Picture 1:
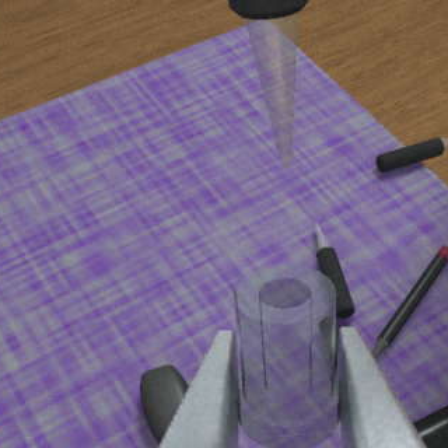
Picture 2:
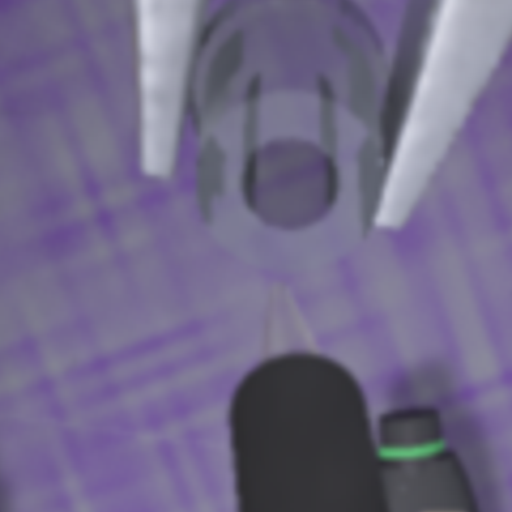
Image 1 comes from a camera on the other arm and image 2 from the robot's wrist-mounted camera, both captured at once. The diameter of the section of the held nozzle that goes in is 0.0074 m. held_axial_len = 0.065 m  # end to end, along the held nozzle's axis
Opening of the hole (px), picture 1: (284, 292)
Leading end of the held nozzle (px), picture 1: (286, 165)
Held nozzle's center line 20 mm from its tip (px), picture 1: (272, 28)
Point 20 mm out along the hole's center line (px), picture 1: (281, 190)
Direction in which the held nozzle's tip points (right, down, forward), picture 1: [0.09, 0.73, 0.68]
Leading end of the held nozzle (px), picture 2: (278, 289)
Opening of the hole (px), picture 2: (290, 184)
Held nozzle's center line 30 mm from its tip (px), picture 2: (304, 455)
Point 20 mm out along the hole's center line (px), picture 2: (290, 269)
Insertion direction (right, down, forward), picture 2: [0.00, -0.58, 0.82]
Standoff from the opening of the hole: 24.2 mm
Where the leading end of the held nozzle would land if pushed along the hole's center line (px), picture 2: (279, 184)
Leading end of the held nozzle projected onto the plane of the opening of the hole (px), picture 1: (290, 292)

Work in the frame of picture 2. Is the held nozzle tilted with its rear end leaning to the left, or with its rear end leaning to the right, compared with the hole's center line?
Right

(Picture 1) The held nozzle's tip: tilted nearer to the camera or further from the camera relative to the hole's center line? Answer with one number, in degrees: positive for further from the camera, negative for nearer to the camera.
1
